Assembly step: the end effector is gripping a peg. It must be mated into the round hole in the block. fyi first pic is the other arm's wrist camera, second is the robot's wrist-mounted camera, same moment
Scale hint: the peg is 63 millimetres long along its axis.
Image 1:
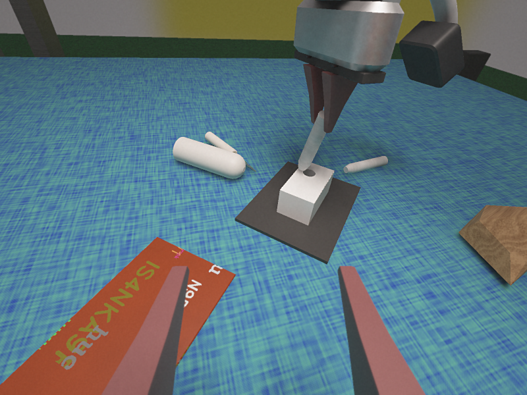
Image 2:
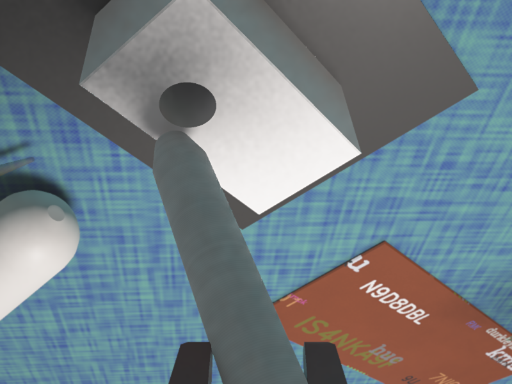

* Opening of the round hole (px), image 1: [309, 172]
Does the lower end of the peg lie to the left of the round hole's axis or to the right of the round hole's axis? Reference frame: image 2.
Left
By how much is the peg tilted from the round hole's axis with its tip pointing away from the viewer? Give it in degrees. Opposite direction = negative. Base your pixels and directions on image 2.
3
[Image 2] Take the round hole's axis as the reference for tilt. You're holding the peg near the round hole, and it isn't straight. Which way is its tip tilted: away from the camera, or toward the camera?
away
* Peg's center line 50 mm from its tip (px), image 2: [246, 335]
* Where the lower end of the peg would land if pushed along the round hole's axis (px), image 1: [301, 171]
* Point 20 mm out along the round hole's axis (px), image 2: [187, 170]
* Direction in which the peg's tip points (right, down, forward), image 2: [-0.34, -0.69, 0.64]
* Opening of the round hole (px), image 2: [187, 105]
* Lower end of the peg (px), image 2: [172, 144]
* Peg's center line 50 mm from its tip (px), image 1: [320, 128]
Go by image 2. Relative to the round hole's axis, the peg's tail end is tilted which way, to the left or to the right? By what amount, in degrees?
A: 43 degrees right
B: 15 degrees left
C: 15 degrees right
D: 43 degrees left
C
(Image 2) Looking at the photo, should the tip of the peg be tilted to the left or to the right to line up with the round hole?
To the right.
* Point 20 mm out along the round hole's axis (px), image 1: [313, 155]
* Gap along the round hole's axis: 5 mm
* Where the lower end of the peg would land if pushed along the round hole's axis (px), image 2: [173, 130]
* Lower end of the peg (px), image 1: [302, 167]
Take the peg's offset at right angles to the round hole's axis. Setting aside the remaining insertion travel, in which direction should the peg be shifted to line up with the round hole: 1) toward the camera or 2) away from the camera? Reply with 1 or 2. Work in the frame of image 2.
1
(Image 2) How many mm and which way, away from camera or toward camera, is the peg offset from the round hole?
7 mm away from the camera.
